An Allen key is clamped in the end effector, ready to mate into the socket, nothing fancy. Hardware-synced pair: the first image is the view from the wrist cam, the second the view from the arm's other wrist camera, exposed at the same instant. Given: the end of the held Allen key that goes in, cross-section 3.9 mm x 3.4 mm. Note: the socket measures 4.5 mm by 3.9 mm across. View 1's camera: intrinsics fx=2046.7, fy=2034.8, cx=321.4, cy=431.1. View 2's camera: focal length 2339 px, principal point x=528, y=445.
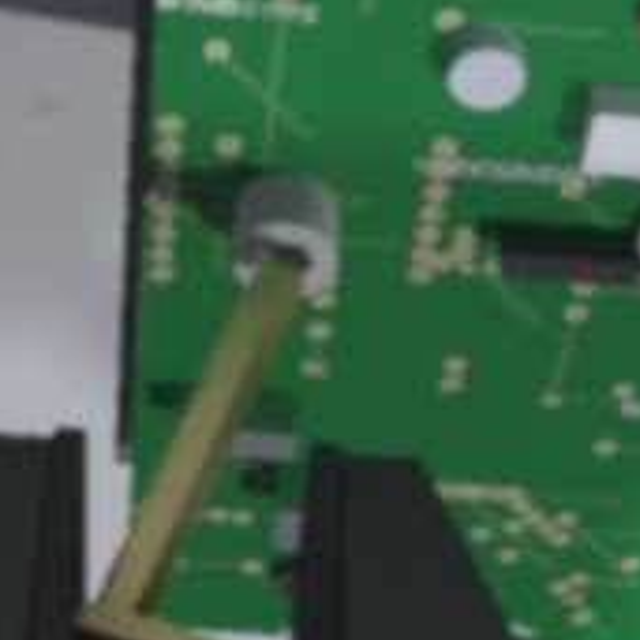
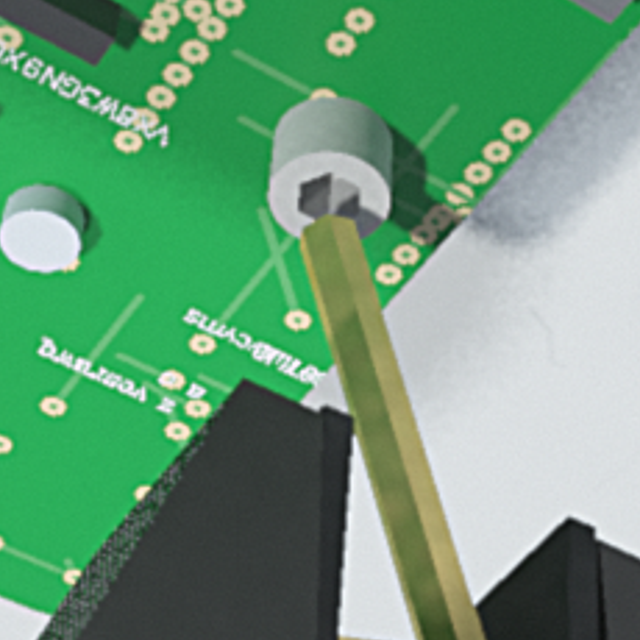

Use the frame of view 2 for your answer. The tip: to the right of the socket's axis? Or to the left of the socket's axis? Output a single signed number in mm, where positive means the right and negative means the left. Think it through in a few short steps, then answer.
Tip at x=326, y=231, socket at x=329, y=199
Gap along the axis ≈ 2.3 mm
Pushed straight in, it lands at x=328, y=208
Its miss has a component of 0.5 px to the left
Scale that way ≈ 15.68 px/mm
Offset = 0.5 / 15.68 = 0.0 mm
=> 0.0
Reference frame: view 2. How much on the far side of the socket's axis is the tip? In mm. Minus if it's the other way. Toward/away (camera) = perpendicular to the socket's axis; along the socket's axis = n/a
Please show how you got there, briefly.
View 2: tip at x=326, y=231, socket at x=329, y=199
View 1: tip at x=280, y=276, socket at x=284, y=261
Let g be the gap along the axis, d the offset away from view 2's camera, and s the offset to the right in view 2
s ≈ 0.0 mm
In view 2 it looks 2.0 mm out along the axis: 0.64 g + 0.77 d = 2.0
In view 1 it looks 1.1 mm out along the axis: 0.69 g - 0.66 d + 0.3 s = 1.1
Solving: g = 2.3 mm, d = 0.7 mm
=> 0.7
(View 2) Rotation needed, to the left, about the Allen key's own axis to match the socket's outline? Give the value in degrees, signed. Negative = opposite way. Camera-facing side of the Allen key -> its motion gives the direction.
-1
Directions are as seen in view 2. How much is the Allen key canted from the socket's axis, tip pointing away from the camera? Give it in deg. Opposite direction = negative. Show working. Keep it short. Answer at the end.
If it were straight, the Allen key would be seen about 41° from end-on
It's seen about 49° from end-on
Its back end leans 49 - 41 = 8° further from the camera, so its tip points nearer to the camera
=> -8
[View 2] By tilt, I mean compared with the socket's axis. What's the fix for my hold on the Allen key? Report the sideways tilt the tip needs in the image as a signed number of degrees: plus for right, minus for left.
16°
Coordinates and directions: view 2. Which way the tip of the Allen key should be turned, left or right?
It should be turned to the right.
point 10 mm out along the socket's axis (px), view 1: x=282, y=358
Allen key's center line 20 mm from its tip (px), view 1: x=187, y=472
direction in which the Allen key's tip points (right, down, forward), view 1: [0.30, -0.71, 0.63]
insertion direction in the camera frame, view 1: [0.01, -0.75, 0.66]
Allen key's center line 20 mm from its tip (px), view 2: x=401, y=481
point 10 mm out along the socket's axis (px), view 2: x=321, y=304
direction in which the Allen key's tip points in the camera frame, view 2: [-0.27, -0.78, 0.56]
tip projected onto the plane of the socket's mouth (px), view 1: x=281, y=255
